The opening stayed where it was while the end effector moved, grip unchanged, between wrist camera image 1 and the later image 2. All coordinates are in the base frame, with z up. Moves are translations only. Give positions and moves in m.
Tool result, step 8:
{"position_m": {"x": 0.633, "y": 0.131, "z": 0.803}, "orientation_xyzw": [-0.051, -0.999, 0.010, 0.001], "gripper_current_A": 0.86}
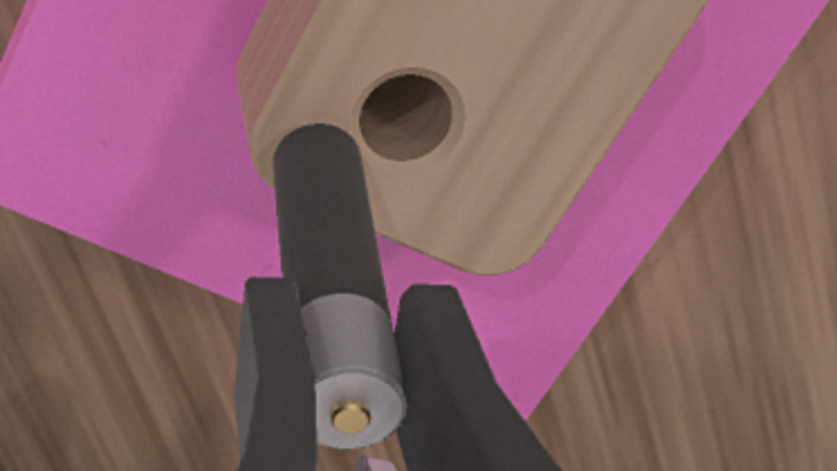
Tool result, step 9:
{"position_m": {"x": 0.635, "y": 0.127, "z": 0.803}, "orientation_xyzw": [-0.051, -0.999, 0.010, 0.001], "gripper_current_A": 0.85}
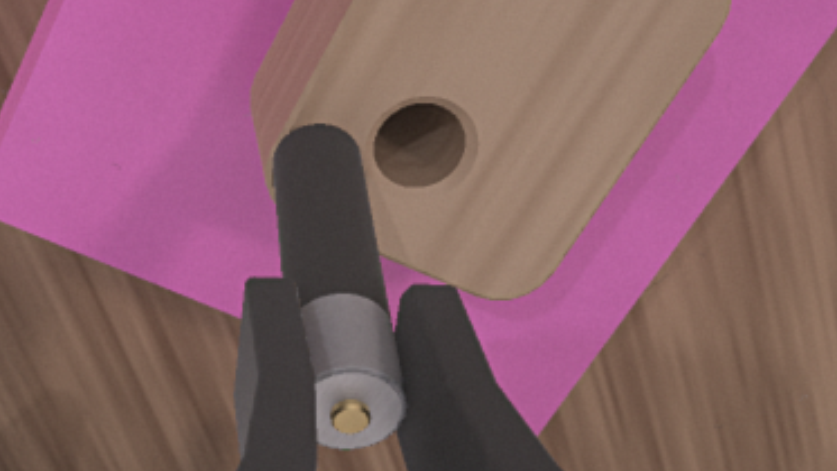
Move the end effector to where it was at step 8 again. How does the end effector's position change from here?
{"x": -0.002, "y": 0.004, "z": 0.000}
